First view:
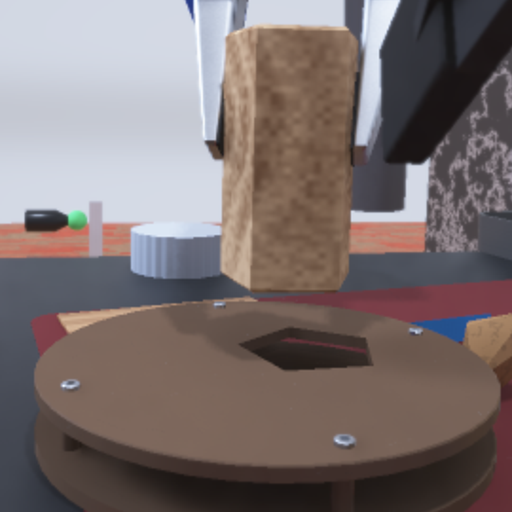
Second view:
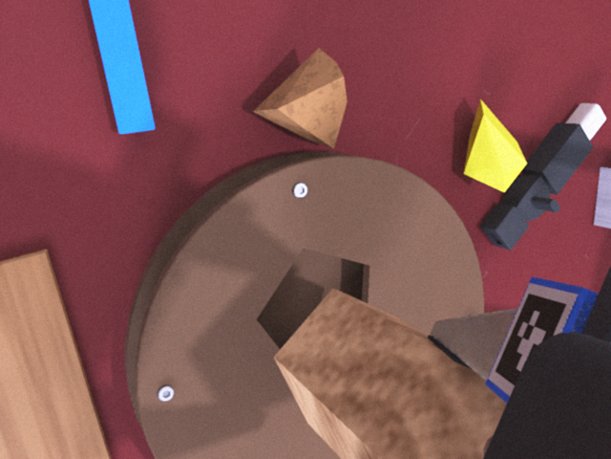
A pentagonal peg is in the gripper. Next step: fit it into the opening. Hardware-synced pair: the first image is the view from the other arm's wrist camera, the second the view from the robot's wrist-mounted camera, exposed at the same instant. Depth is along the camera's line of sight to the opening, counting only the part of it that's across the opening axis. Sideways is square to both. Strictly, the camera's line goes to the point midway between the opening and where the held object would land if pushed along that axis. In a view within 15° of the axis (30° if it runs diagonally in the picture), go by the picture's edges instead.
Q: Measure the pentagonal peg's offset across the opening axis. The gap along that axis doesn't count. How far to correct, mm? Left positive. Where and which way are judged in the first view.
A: -7.5 mm
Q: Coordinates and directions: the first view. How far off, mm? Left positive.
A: 7.5 mm
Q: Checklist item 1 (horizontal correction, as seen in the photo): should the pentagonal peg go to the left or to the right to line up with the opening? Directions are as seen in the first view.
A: Right
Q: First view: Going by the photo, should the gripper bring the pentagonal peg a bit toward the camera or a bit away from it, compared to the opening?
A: A bit toward the camera, 2.5 mm.
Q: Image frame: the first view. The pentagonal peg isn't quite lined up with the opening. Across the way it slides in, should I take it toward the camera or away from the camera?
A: toward
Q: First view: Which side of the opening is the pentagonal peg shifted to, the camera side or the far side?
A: The far side, 2.5 mm.
